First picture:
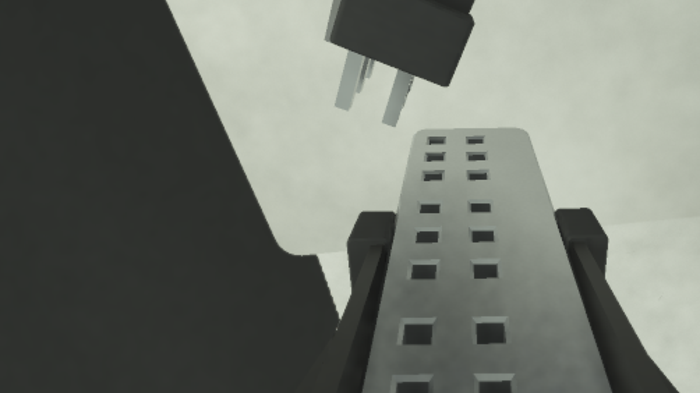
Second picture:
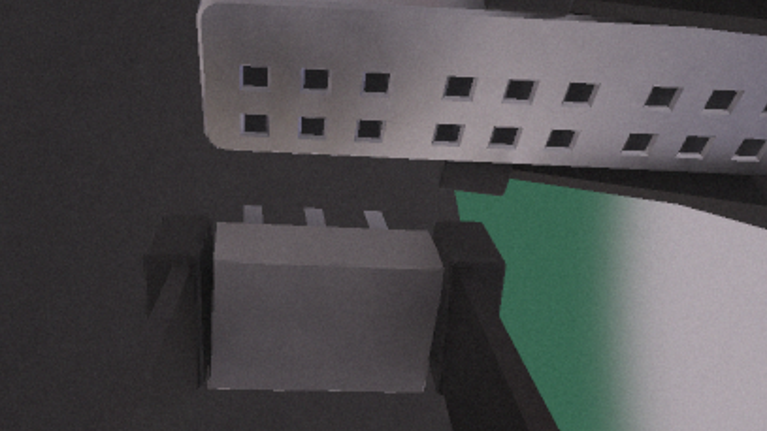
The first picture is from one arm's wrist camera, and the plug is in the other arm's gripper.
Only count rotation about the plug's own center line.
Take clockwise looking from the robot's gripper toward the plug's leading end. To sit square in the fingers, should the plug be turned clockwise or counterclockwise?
Counterclockwise
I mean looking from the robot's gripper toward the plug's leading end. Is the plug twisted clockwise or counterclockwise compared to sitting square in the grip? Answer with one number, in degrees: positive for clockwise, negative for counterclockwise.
3.8
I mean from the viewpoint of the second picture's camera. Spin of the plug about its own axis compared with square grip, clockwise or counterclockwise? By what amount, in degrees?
3.8 degrees clockwise
